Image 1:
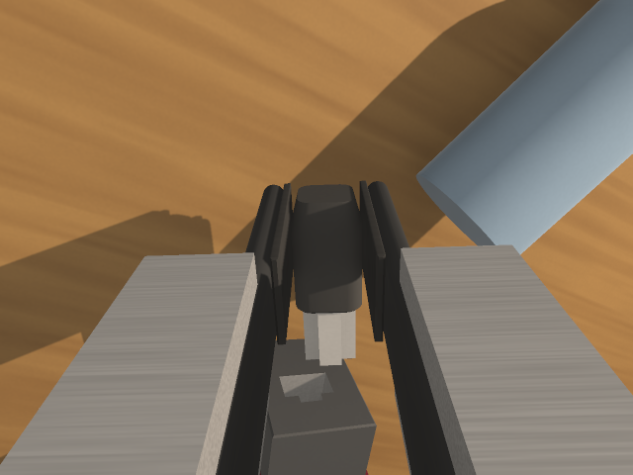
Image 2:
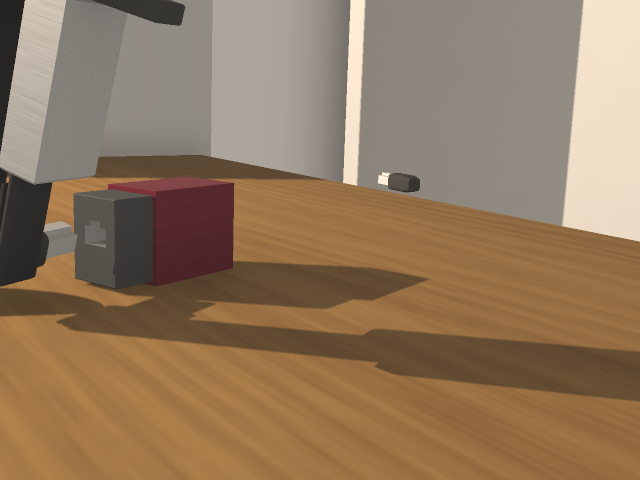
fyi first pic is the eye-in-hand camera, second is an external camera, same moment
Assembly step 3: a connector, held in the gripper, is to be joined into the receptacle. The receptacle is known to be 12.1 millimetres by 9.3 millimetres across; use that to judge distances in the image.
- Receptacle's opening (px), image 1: [306, 384]
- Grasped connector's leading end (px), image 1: [330, 350]
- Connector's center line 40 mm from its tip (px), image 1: [325, 193]
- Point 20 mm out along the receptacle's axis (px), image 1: [316, 315]
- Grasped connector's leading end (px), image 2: [64, 237]
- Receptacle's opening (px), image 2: [95, 236]
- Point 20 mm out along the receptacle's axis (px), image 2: [48, 243]
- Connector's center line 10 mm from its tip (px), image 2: [44, 241]
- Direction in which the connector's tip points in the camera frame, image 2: [0.43, -0.16, 0.89]
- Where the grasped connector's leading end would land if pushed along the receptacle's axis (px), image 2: [87, 233]
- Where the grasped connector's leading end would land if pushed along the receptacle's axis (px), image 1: [324, 383]
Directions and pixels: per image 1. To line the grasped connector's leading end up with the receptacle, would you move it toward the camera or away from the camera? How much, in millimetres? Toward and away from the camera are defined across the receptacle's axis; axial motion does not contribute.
Toward, 1.5 mm
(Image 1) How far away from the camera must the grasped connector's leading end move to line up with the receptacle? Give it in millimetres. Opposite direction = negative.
-1.5
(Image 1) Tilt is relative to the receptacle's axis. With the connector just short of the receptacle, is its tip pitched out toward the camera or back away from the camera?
Back away from the camera
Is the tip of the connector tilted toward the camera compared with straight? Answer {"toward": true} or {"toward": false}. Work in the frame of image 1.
{"toward": false}
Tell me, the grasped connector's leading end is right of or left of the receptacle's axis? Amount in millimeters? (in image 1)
Right, 4.5 mm
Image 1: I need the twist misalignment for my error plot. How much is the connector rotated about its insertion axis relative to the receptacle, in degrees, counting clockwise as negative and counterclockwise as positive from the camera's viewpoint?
-15.7°
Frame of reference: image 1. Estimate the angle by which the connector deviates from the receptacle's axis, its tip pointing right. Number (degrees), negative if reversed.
9.1
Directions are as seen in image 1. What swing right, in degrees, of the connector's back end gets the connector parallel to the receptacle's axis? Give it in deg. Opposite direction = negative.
9.1
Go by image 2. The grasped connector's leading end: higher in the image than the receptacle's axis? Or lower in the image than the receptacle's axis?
Higher
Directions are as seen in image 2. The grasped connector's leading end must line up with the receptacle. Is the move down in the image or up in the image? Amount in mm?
Down, 1.3 mm
